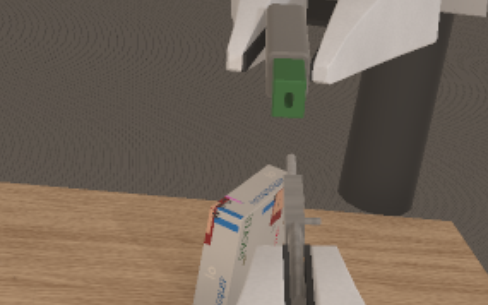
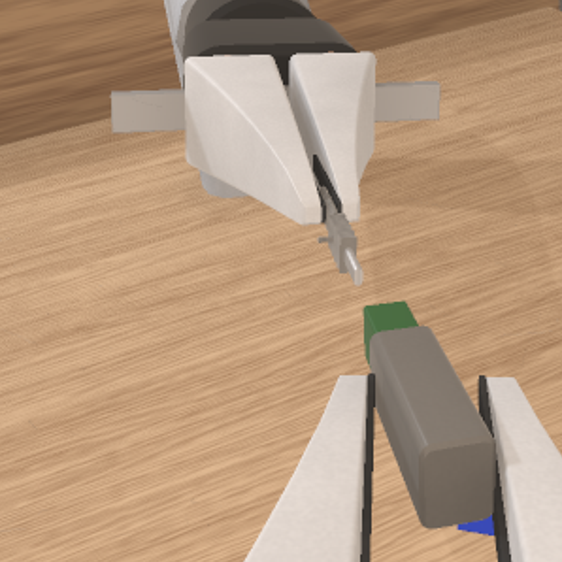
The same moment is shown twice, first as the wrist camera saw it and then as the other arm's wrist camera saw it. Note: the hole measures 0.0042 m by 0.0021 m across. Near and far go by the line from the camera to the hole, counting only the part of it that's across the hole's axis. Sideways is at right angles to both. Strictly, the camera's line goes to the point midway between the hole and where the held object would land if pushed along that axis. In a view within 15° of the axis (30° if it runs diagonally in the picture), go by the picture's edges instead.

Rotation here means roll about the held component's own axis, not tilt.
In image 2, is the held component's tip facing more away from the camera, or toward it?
toward
